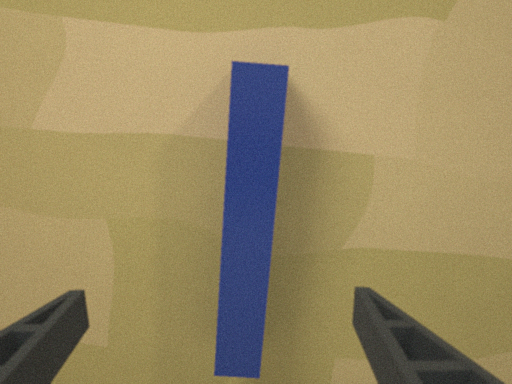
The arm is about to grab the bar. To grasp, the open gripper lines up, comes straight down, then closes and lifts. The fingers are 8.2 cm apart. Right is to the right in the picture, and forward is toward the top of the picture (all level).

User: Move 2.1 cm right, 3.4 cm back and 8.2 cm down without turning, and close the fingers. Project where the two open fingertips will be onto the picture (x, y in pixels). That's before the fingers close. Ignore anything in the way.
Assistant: (197, 279) and (346, 277)

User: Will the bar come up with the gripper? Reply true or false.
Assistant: true

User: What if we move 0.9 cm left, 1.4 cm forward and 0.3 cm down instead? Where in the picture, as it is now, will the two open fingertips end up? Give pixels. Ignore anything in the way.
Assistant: (57, 261) and (325, 258)

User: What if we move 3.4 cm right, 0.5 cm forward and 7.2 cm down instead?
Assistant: (217, 216) and (381, 215)

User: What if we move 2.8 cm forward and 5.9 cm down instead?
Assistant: (137, 176) and (321, 175)
